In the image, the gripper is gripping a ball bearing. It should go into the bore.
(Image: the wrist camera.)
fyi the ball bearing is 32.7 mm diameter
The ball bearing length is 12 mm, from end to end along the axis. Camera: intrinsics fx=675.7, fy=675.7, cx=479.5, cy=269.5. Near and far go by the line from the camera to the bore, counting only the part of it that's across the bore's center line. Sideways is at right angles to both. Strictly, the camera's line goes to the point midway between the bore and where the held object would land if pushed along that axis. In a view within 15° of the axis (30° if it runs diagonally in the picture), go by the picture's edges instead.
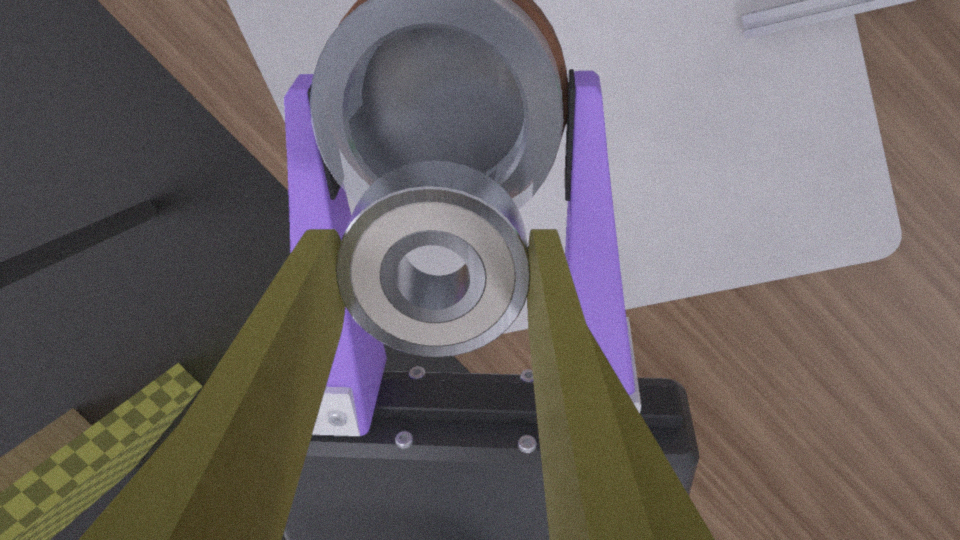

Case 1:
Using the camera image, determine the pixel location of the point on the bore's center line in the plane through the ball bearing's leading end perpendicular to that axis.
(425, 142)
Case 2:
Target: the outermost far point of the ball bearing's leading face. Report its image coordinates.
(410, 316)
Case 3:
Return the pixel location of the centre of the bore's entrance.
(434, 121)
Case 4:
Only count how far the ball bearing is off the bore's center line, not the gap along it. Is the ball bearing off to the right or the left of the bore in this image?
The right
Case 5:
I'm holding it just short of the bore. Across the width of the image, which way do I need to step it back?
To the left.
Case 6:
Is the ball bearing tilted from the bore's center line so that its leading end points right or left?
left
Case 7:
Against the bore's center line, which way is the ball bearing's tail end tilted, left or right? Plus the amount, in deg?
3.9 degrees right
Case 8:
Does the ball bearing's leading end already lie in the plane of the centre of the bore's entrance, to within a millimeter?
no
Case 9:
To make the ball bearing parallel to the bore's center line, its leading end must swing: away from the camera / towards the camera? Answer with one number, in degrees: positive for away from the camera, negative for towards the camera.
-1.7
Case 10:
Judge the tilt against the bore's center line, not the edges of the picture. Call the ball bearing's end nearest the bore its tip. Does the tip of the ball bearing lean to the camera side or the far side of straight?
It leans to the far side, by 1.7°.
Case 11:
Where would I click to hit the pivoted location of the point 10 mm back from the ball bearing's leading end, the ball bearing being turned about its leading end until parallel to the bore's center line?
(429, 272)
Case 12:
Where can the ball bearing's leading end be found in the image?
(437, 245)
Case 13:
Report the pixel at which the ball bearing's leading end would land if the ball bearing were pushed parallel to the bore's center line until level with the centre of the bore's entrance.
(445, 218)
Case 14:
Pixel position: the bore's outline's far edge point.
(408, 198)
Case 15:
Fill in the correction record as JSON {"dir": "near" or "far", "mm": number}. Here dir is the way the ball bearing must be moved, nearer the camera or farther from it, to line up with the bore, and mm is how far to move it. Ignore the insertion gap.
{"dir": "near", "mm": 17.7}
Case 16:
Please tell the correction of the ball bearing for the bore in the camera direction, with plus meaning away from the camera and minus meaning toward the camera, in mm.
-17.7 mm
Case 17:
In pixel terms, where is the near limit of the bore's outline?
(465, 35)
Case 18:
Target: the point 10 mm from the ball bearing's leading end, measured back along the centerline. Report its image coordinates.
(433, 272)
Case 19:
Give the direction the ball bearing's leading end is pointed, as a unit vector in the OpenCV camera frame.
[0.01, -0.48, 0.88]
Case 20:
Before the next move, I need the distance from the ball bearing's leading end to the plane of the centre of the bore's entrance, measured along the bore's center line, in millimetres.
12.0
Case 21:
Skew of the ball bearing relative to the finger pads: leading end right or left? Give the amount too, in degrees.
0.4 degrees right
